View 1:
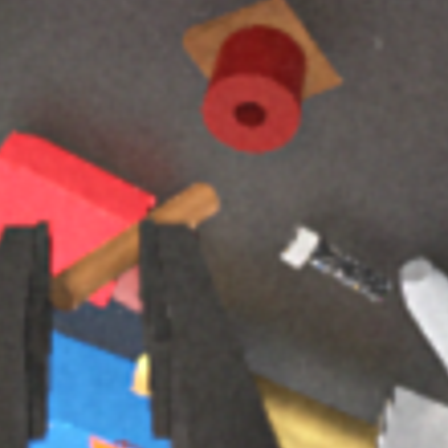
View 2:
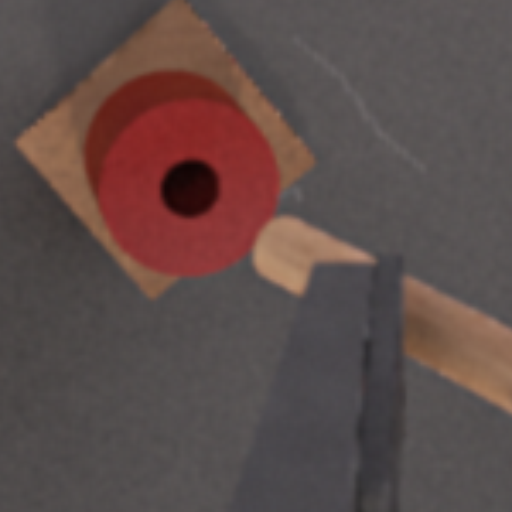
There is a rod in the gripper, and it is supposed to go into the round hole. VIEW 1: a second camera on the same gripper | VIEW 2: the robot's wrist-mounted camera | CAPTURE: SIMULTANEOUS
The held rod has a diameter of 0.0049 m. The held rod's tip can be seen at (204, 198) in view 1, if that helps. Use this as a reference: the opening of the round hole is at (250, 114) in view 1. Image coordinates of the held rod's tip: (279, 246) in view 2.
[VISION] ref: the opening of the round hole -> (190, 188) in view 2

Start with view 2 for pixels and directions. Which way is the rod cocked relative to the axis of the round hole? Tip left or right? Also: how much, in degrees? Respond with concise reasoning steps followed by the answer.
Tip at (279, 246)
20 mm back along its center line: (452, 339)
If it were straight, that would be at (329, 319)
The difference has a component of 131.1 px right
At about 14.0 px/mm, that's 131.1 / 14.0 = 9.4 mm
Its back end leans asin(9.4 / 20) = 28° that way, so its tip points left
Answer: 28° left

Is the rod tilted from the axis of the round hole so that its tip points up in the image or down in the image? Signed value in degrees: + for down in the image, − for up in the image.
-8

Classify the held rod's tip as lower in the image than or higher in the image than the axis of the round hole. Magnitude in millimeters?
0.0 mm
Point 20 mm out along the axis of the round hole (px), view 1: (232, 196)
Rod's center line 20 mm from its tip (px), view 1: (113, 258)
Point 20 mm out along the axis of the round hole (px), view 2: (225, 246)
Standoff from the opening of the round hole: 21.3 mm
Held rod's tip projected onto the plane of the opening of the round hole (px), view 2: (236, 185)
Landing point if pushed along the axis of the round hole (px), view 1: (225, 111)

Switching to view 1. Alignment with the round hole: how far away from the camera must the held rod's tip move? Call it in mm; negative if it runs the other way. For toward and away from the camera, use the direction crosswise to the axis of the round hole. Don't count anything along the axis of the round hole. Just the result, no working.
-0.4

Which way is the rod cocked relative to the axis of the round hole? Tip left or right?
Right
